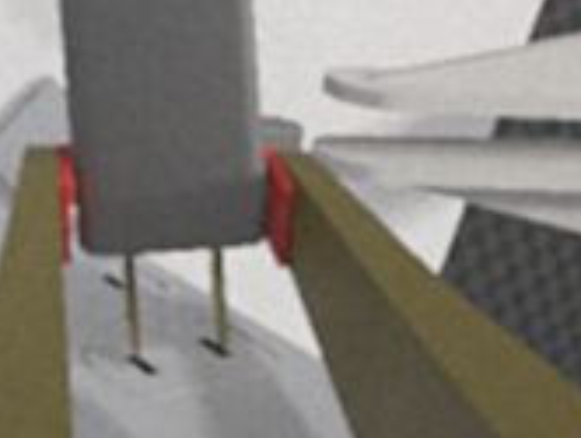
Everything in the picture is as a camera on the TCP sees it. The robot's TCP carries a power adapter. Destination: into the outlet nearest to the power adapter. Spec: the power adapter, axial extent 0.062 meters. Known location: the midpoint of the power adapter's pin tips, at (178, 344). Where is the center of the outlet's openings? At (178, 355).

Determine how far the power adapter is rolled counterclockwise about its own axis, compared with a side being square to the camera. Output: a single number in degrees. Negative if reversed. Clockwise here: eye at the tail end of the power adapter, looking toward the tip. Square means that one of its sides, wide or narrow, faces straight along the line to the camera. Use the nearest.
5
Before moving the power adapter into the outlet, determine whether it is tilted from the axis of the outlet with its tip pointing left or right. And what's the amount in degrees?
4° right
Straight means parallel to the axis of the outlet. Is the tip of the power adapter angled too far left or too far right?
Too far right
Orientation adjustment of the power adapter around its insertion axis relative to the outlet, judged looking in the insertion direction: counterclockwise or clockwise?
counterclockwise
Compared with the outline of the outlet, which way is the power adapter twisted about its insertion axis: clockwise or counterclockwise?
It's twisted clockwise.
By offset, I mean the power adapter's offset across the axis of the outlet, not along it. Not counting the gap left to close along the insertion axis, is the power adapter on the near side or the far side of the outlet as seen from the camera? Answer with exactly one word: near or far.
near
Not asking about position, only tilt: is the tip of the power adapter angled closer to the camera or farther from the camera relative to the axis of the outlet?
Closer
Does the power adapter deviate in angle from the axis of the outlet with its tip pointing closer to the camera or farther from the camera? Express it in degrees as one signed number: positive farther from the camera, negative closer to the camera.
-6
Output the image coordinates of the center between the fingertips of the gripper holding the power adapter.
(163, 181)
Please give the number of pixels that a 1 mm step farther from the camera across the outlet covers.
2.9
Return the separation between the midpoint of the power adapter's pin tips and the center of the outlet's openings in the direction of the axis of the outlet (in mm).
3
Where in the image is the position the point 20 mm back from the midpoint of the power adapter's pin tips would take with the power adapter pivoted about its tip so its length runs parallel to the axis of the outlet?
(177, 213)
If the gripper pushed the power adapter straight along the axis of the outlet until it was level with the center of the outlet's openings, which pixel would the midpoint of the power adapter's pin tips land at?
(178, 364)
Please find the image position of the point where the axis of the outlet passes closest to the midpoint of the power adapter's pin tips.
(178, 336)
